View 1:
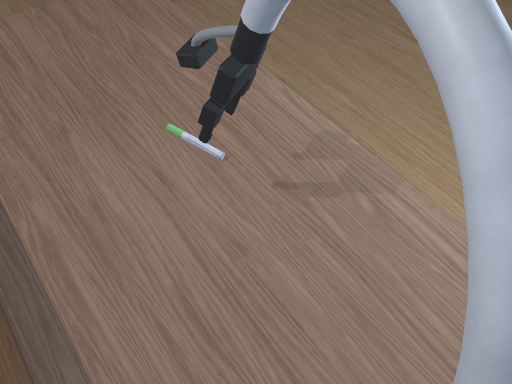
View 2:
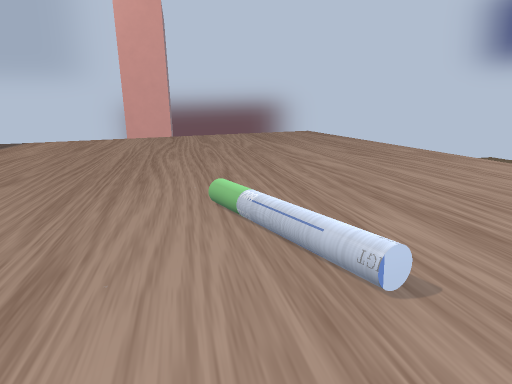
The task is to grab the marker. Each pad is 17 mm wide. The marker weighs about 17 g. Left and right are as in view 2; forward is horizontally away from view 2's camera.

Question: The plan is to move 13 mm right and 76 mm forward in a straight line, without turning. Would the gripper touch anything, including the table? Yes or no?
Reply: No
